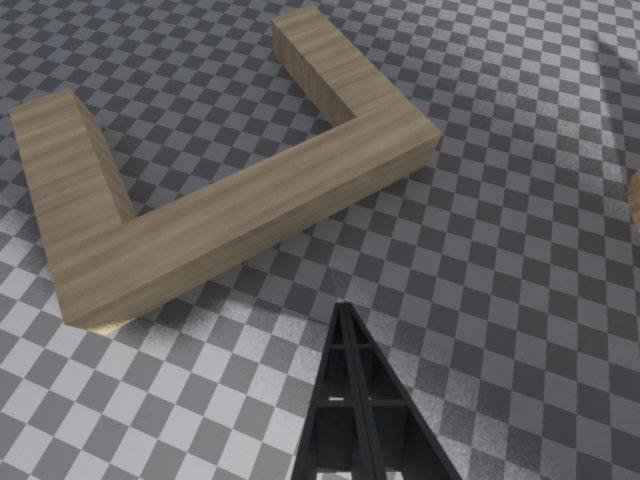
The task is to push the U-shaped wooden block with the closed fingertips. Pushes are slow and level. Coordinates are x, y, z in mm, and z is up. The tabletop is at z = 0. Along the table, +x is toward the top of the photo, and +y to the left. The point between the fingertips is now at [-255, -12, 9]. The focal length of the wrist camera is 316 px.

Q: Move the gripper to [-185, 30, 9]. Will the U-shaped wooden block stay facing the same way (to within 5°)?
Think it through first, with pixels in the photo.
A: The push goes from [342, 320] to [251, 171].
In the photo, it goes mostly up.
The center of mass is at [240, 157].
The push's line passes through the center of mass.
Pushing up, through the center of mass, slides it with almost no turn.
Answer: Yes.
